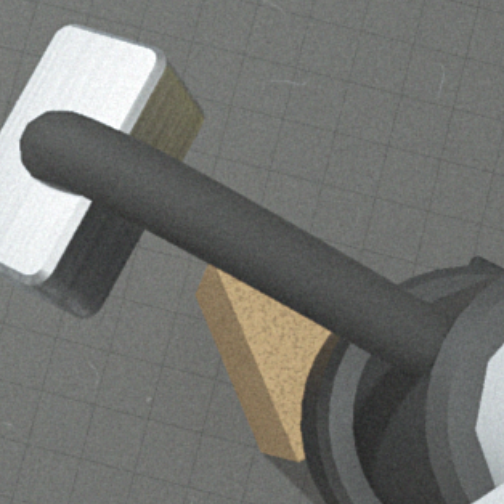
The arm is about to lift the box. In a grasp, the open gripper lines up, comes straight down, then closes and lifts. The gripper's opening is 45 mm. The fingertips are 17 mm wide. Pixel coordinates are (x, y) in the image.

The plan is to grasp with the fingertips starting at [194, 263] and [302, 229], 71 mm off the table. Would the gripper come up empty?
No
